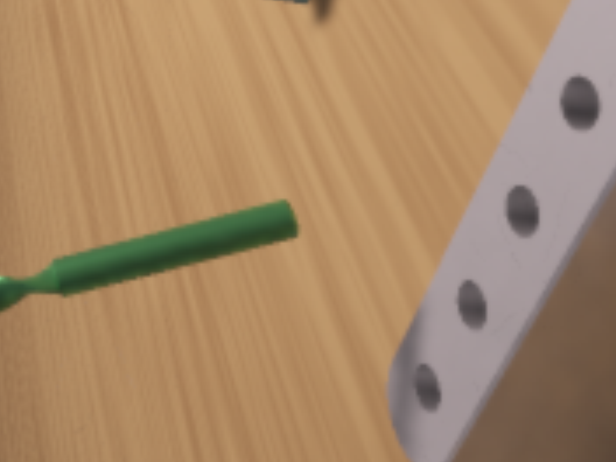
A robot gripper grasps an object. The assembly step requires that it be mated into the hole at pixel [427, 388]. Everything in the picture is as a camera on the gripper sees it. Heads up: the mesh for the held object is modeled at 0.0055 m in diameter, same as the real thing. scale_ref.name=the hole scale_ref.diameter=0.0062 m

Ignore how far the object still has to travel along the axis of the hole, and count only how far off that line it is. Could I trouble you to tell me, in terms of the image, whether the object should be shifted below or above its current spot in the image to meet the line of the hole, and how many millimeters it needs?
Below, 21.7 mm

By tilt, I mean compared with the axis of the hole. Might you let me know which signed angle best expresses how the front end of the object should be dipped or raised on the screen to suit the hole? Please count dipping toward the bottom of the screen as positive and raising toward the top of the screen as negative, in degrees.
+15.6°

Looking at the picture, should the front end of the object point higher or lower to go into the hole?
lower

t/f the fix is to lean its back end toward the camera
true

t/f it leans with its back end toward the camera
false
